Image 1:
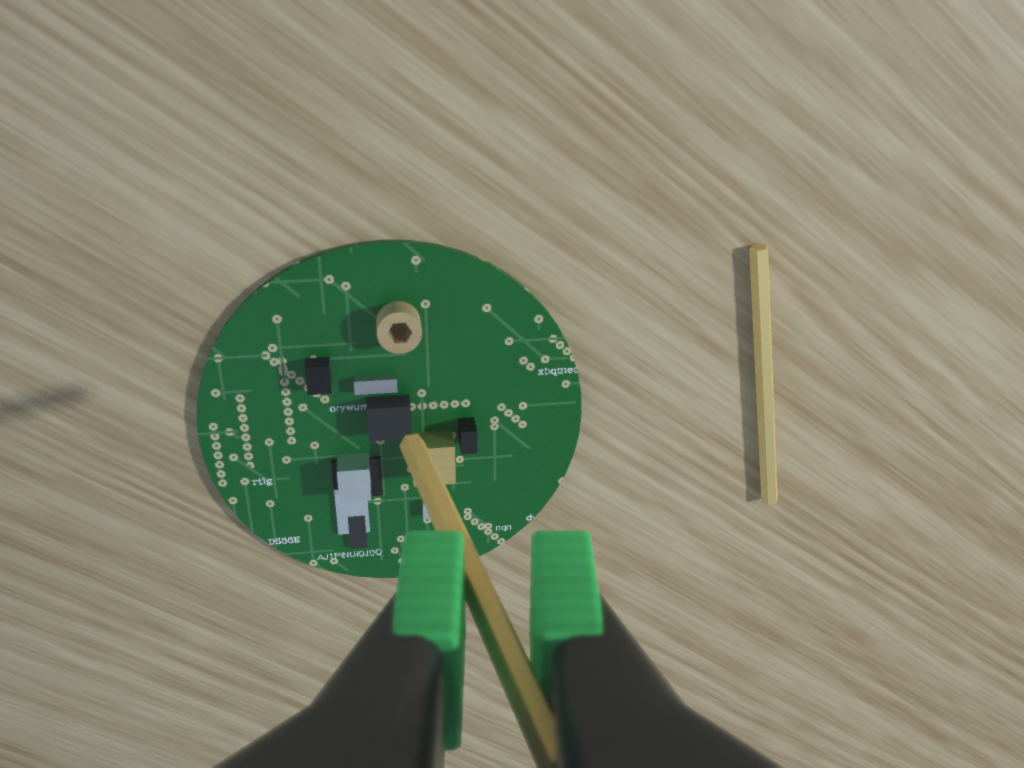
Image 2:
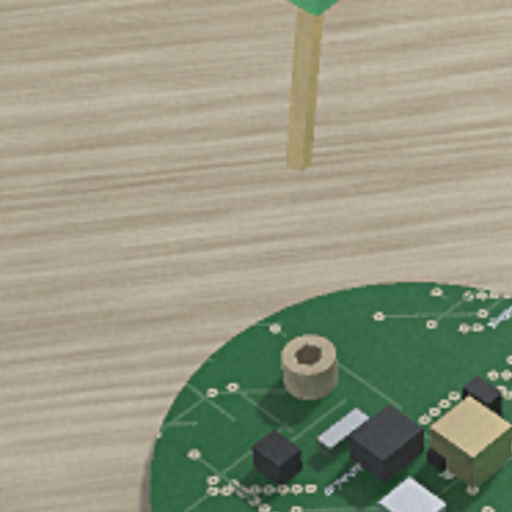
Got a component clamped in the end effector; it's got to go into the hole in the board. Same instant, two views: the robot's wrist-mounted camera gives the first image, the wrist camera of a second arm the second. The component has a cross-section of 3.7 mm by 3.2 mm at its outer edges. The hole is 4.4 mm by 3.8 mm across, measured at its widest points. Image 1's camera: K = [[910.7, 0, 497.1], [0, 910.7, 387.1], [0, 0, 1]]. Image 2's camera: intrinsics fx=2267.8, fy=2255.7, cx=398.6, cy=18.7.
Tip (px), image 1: (411, 443)
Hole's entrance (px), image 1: (399, 333)
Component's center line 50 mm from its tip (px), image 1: (526, 695)
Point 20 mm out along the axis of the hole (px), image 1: (405, 383)
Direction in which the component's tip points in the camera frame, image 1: [-0.30, -0.43, 0.85]
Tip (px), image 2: (298, 164)
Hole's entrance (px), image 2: (309, 354)
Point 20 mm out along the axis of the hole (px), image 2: (302, 257)
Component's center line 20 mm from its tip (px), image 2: (307, 41)
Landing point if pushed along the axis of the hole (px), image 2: (311, 356)
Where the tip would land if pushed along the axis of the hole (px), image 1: (399, 335)
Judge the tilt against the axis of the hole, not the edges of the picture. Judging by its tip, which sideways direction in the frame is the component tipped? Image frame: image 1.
Left
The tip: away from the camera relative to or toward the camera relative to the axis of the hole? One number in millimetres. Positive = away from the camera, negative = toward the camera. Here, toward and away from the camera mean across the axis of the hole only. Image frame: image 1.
0
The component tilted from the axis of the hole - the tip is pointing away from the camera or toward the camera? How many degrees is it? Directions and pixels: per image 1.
0°
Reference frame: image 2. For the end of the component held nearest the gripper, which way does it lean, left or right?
right
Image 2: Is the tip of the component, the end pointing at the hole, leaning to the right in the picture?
No
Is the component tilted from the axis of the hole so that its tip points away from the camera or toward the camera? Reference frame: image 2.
Toward
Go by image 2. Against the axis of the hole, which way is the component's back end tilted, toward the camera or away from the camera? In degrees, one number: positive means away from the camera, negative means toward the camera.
7
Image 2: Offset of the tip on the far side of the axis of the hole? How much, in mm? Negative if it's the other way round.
0
